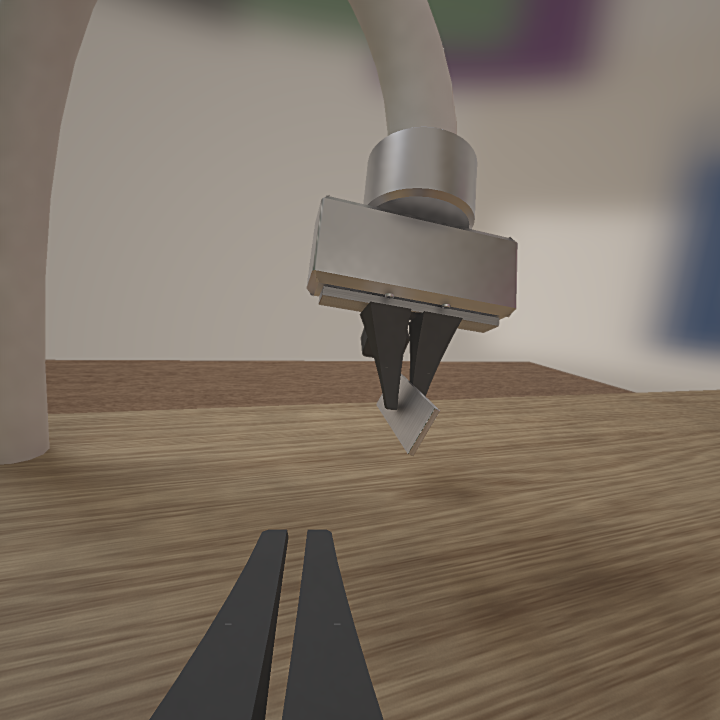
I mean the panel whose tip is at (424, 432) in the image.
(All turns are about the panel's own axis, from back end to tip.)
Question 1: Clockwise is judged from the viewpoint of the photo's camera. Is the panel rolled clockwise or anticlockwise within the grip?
Clockwise
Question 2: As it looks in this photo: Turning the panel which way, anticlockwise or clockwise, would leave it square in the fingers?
Anticlockwise
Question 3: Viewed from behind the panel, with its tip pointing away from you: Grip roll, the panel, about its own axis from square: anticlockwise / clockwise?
Anticlockwise
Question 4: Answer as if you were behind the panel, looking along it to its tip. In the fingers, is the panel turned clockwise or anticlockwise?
Anticlockwise
